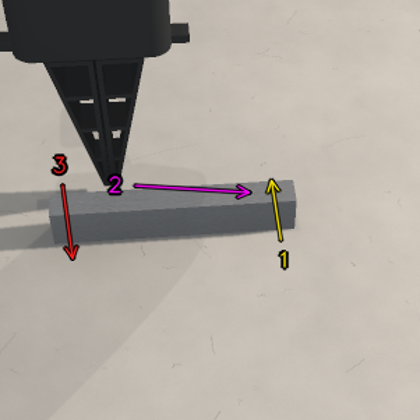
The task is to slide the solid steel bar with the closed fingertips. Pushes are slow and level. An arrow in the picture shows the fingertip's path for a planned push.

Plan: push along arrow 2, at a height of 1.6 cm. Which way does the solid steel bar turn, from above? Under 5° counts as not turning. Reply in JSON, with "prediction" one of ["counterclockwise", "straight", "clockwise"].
{"prediction": "straight"}
